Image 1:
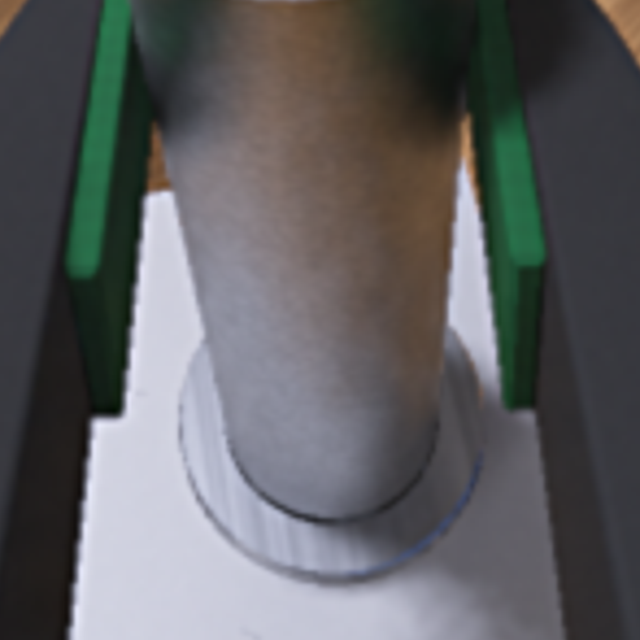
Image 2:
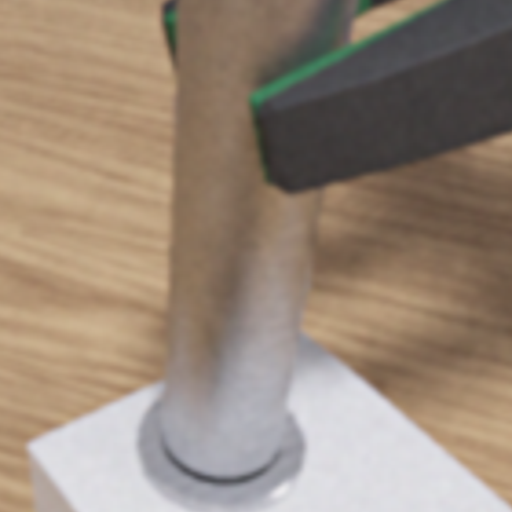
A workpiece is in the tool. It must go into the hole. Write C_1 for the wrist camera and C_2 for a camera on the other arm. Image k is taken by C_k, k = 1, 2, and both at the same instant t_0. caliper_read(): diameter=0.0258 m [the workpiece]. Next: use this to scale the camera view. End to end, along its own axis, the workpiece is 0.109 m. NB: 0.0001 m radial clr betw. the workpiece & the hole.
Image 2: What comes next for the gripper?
It's lined up and straight, so slide it straight in.
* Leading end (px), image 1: [330, 405]
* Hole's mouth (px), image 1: [331, 411]
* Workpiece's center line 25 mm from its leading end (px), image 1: [325, 324]
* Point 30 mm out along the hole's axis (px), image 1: [324, 314]
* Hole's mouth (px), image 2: [221, 437]
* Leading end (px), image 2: [222, 430]
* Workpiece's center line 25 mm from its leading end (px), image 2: [230, 345]
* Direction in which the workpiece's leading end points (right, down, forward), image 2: [-0.01, 0.72, 0.70]
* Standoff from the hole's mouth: 2 mm
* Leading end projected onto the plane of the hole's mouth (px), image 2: [221, 437]
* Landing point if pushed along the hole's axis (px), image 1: [331, 411]
